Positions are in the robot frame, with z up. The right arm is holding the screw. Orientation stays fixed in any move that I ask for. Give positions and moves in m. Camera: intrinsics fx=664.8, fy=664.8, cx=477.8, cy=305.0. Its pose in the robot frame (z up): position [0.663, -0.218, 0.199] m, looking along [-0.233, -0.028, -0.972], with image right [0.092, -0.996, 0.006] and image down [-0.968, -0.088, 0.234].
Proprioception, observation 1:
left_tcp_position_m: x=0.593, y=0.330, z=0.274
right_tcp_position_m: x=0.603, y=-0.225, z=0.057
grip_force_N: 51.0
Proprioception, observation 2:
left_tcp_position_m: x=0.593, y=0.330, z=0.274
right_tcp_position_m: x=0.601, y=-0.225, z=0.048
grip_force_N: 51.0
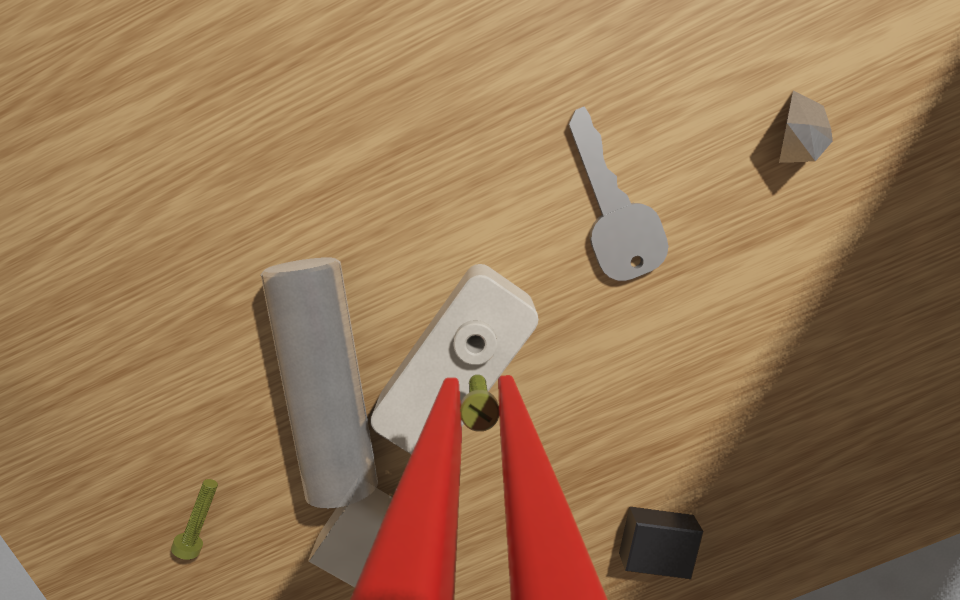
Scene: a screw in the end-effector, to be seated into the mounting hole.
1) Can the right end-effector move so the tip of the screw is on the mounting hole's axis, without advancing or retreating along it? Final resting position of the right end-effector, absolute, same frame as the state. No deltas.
x=0.610, y=-0.224, z=0.048
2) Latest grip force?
51.0 N
